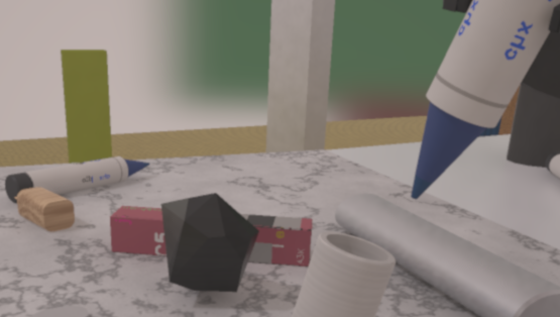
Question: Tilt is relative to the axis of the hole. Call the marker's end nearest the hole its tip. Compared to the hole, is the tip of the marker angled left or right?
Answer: Left.
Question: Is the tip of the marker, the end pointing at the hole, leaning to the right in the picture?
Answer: No
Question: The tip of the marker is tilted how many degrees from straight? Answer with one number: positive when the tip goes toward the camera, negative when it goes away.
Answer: -13°
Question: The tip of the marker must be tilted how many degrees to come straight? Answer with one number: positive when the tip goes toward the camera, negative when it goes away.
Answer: +13°
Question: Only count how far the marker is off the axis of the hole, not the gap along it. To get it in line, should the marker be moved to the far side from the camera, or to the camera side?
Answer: To the far side from the camera, 6.2 mm.
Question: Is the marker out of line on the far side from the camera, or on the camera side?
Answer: On the camera side, 6.2 mm.
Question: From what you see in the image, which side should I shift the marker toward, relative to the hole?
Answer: The left
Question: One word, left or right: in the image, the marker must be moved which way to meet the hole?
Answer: left
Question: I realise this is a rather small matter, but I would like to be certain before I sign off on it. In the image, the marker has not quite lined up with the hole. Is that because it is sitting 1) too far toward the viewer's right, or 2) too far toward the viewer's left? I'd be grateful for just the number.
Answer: 1
